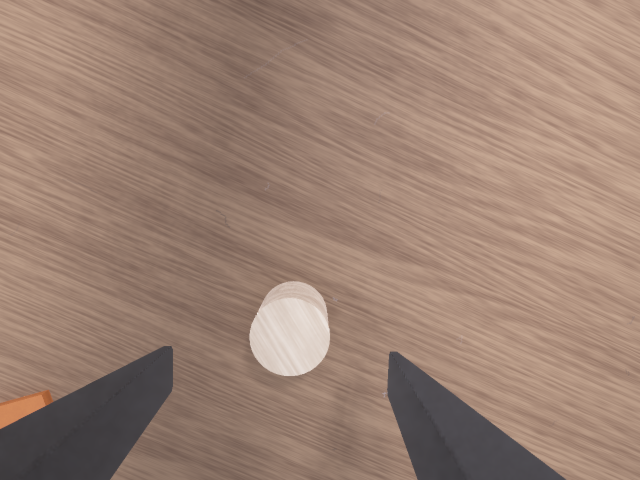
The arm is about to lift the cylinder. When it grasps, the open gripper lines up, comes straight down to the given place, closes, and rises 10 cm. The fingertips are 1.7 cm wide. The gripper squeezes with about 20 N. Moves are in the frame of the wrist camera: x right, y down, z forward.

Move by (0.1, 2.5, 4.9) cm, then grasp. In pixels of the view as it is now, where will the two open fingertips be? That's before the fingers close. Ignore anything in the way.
(213, 384) and (372, 387)

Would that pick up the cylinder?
No.

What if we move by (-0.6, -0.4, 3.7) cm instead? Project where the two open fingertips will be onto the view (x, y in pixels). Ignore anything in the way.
(189, 331) and (360, 335)

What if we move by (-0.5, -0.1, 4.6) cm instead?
(198, 333) and (360, 337)
